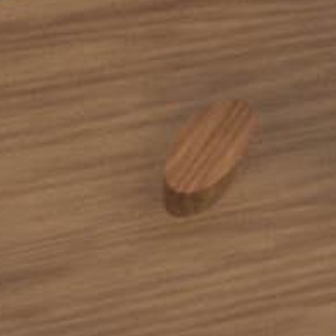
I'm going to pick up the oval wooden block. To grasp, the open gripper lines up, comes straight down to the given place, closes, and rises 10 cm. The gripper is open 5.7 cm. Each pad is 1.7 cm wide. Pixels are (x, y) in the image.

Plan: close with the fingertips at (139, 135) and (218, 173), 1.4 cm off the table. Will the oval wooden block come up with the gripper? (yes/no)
no
